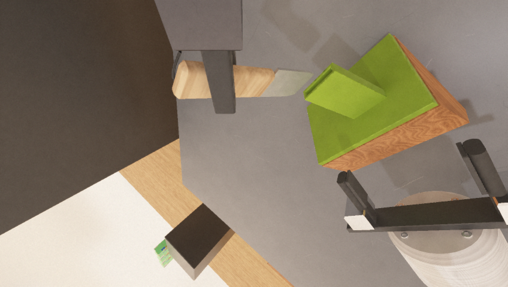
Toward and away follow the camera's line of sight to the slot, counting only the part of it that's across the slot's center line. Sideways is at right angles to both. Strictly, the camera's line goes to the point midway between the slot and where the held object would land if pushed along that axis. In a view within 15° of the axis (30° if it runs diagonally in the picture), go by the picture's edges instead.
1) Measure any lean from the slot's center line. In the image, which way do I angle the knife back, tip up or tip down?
Tip down
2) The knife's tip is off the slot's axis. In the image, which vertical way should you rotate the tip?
Down
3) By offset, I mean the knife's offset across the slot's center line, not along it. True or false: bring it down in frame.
False
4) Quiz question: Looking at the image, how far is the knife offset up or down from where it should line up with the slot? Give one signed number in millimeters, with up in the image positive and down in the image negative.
-5.7 mm
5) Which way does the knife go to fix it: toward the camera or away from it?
Away from the camera, 3.7 mm.
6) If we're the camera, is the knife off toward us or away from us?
toward us
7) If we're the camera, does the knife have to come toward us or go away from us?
away from us
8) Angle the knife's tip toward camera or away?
toward
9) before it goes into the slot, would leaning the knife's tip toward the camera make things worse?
no
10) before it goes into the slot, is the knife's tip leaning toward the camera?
no
